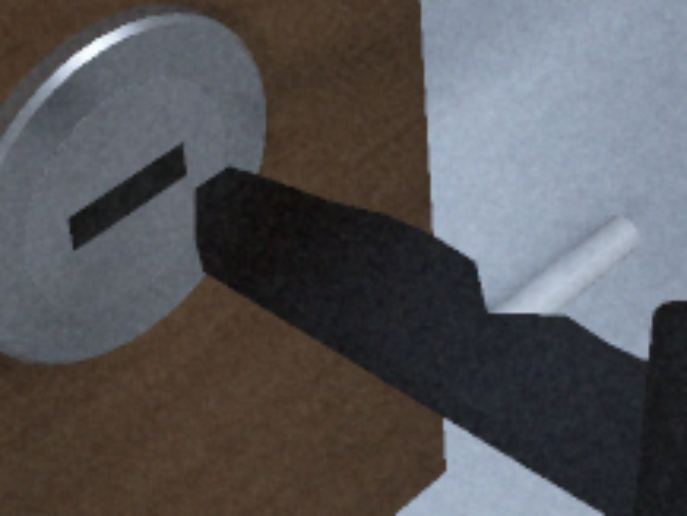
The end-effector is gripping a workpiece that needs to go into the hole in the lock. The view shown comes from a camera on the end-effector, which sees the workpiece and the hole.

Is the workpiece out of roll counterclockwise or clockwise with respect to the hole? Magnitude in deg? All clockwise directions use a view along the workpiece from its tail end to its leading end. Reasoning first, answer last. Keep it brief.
Across its leading end, its midline runs from x=199, y=204 to x=232, y=181
Matched to the hole, that would run from x=198, y=203 to x=233, y=181
So it's rolled about 1° counterclockwise
Answer: counterclockwise, 1°
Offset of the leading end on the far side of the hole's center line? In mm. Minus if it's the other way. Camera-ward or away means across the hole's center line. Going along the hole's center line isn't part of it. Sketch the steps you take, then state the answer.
Leading end at x=216, y=192, hole at x=128, y=195
Gap along the axis ≈ 5.2 mm
Pushed straight in, it lands at x=144, y=149
Its miss has a component of 12.5 px toward the camera
Scale that way ≈ 11.93 px/mm
Offset = 12.5 / 11.93 = 1.0 mm
Answer: -1.0
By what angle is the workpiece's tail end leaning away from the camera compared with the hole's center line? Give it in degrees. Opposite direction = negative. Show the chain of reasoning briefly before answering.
If it were straight, the workpiece would be seen about 55° from end-on
It's seen about 50° from end-on
Its tail end leans 55 - 50 = 5° toward the camera, so its leading end points away from the camera
Answer: -5
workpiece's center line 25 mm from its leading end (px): x=576, y=403
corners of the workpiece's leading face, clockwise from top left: x=195, y=188, x=229, y=165, x=236, y=196, x=202, y=219
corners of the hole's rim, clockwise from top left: x=66, y=218, x=182, y=141, x=186, y=174, x=73, y=251
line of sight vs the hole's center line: 53°
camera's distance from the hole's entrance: 14.1 cm
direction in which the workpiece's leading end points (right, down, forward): [-0.80, -0.42, 0.43]
